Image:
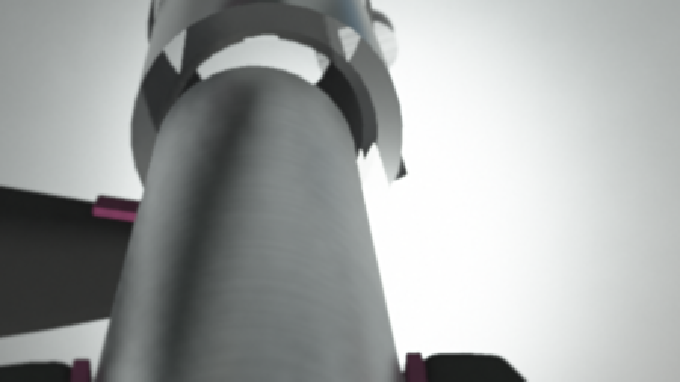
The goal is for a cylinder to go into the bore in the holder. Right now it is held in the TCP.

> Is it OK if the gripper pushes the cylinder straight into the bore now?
No. Move the cylinder 2.0 mm right. Then push it straight in.
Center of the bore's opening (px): (268, 135)
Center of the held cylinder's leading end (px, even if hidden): (254, 159)
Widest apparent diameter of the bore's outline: 193 px
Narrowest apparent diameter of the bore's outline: 182 px
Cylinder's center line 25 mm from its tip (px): (253, 225)
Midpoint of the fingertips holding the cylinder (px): (248, 372)
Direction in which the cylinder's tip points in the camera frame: [-0.02, -0.18, 0.98]
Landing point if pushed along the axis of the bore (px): (253, 134)
